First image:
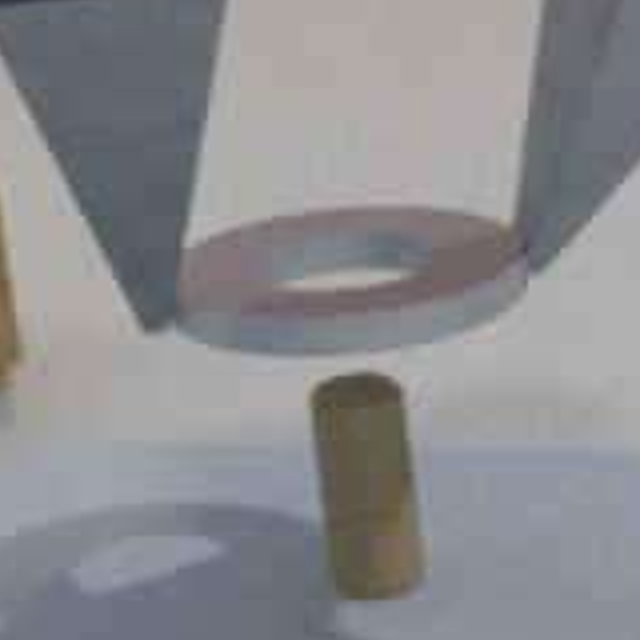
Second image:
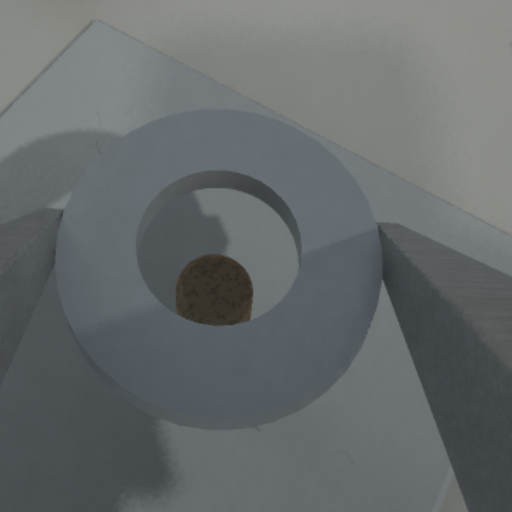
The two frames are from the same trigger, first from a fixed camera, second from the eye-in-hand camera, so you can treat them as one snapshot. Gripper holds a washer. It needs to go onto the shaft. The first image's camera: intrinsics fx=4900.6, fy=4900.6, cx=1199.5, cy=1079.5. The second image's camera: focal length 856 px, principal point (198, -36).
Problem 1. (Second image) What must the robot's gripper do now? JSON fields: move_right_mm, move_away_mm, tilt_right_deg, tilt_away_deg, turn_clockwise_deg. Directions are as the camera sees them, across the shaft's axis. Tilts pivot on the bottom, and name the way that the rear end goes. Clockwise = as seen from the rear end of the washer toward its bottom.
{"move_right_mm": -0.3, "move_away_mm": 0.9, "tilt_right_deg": 0, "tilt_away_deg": 0, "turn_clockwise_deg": 0}
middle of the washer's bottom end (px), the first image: (349, 298)
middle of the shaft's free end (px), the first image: (354, 385)
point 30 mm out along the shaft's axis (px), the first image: (320, 104)
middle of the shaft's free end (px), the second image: (214, 287)
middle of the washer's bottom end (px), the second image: (218, 259)
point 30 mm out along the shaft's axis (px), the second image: (217, 157)
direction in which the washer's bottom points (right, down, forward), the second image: [0.00, 0.71, 0.71]
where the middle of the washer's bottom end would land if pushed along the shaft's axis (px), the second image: (216, 294)
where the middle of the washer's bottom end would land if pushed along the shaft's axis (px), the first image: (360, 387)
